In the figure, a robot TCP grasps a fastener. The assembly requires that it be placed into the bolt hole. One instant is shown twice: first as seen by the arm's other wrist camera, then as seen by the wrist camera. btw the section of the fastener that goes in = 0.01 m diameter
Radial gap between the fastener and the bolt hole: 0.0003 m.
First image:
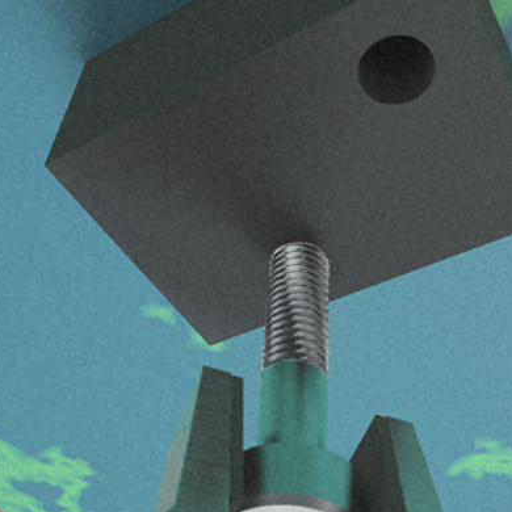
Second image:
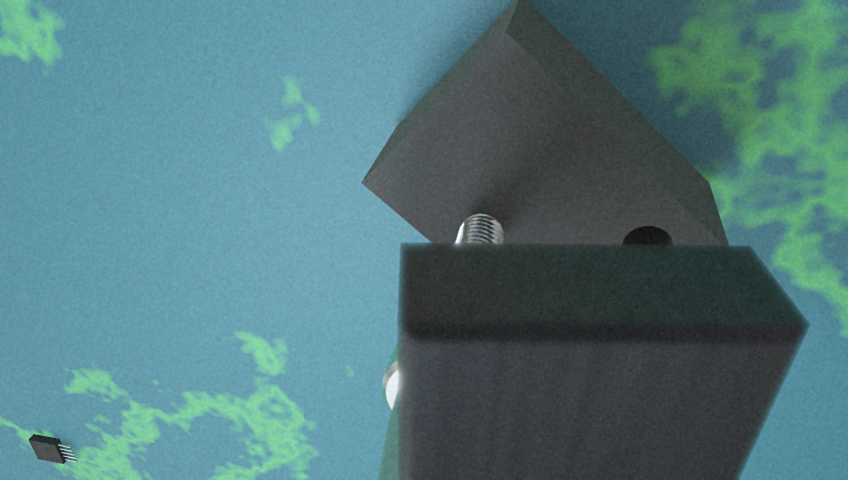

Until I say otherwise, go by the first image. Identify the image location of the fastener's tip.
(299, 262)
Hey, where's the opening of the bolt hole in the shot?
(396, 70)
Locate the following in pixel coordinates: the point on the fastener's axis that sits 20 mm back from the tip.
(295, 351)
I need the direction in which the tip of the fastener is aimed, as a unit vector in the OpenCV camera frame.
[0.07, -0.72, 0.70]
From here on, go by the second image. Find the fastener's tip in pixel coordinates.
(482, 231)
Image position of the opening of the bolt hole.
(647, 246)
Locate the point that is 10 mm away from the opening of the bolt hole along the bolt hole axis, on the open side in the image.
(650, 273)
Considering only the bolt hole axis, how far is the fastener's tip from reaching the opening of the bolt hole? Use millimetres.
2.8 mm
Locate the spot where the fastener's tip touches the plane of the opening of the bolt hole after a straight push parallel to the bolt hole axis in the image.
(484, 224)
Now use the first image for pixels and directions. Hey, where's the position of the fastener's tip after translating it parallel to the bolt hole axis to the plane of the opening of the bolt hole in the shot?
(300, 250)
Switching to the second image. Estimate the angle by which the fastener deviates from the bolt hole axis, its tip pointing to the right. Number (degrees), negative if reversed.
0.0
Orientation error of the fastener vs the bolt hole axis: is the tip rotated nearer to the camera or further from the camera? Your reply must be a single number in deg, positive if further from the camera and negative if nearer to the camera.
0.0
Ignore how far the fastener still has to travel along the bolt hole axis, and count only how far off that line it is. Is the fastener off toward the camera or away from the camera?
toward the camera
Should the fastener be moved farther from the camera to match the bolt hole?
Yes
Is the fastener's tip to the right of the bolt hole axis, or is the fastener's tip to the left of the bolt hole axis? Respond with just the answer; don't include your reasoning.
Left
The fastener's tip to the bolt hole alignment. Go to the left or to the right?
Right
